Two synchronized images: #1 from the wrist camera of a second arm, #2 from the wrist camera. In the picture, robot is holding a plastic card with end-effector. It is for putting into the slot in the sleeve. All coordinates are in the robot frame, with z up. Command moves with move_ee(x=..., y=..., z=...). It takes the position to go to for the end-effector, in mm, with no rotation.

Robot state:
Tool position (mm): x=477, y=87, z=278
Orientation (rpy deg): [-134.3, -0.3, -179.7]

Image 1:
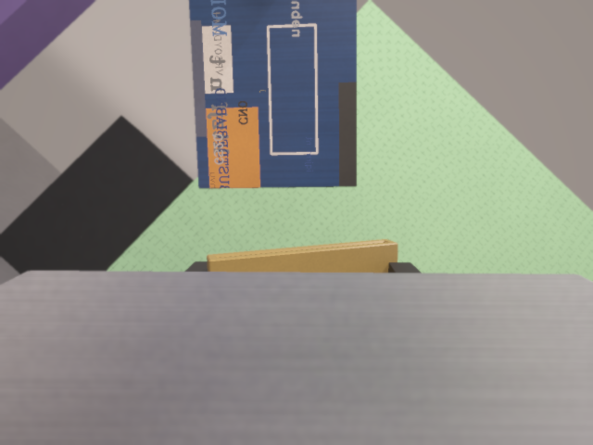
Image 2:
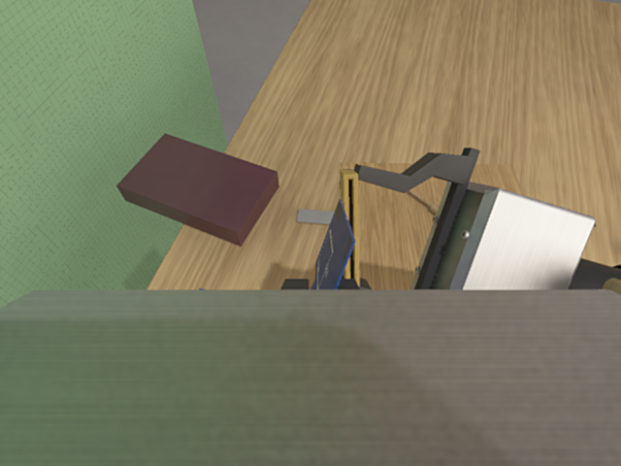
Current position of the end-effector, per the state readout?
x=477, y=87, z=278

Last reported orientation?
[-134.3, -0.3, -179.7]
